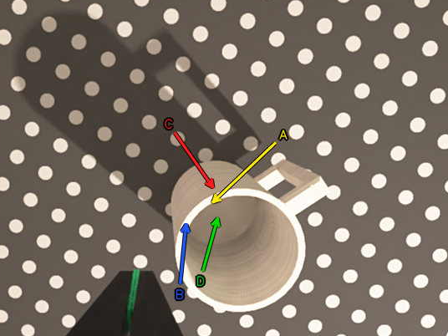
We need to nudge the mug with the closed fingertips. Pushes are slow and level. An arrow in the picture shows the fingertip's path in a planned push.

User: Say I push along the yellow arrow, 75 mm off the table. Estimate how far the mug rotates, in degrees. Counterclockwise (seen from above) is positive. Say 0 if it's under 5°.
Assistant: 30
